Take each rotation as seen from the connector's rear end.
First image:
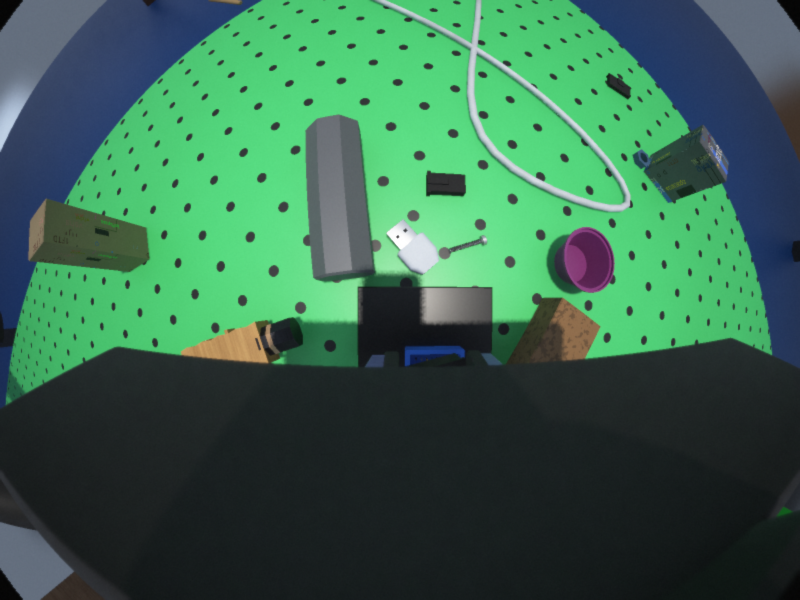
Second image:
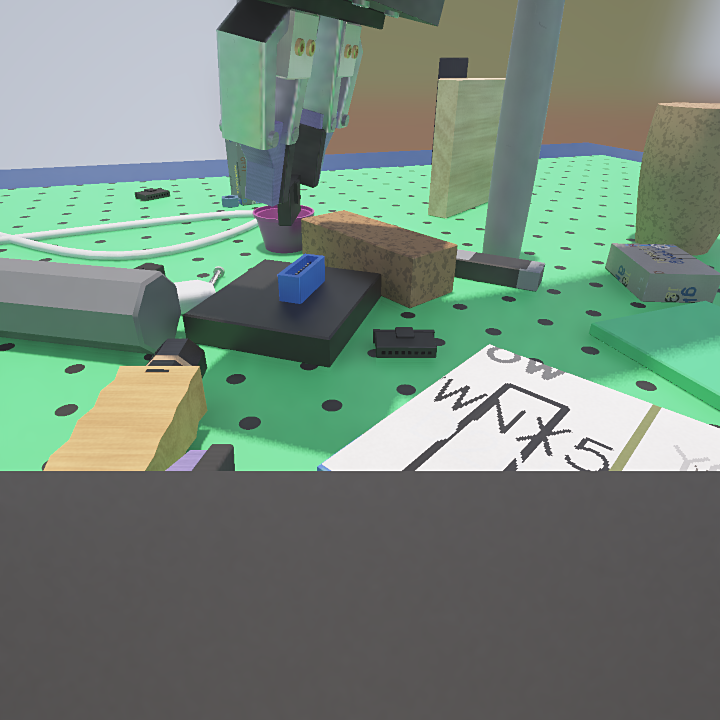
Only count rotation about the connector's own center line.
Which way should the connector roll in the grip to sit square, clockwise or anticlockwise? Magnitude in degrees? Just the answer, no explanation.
clockwise, 15 deg
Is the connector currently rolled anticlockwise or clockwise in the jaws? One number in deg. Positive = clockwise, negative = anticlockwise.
-15
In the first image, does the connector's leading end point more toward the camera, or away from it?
away
